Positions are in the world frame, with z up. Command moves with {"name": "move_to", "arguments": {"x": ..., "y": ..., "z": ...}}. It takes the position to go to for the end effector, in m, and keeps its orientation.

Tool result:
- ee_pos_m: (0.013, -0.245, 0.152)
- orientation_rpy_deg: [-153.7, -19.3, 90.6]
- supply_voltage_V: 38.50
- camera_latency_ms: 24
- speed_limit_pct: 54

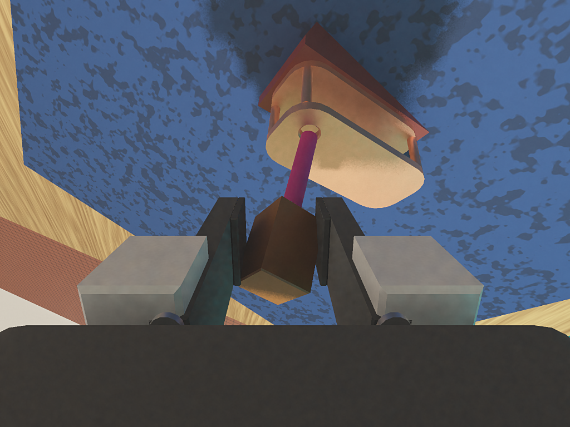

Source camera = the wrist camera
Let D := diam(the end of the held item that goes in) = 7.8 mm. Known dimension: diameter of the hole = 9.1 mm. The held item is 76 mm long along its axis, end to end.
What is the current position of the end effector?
(0.013, -0.245, 0.152)
